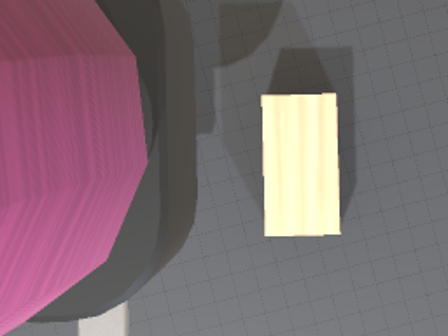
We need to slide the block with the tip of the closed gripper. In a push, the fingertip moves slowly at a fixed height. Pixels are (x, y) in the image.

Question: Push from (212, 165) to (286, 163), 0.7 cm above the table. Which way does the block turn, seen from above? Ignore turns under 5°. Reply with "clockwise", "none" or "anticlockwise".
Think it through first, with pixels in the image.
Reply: In the image, it goes mostly right.
The center of mass is at (301, 163).
The push's line passes through the center of mass.
Pushing right, through the center of mass, slides it with almost no turn.
Answer: none
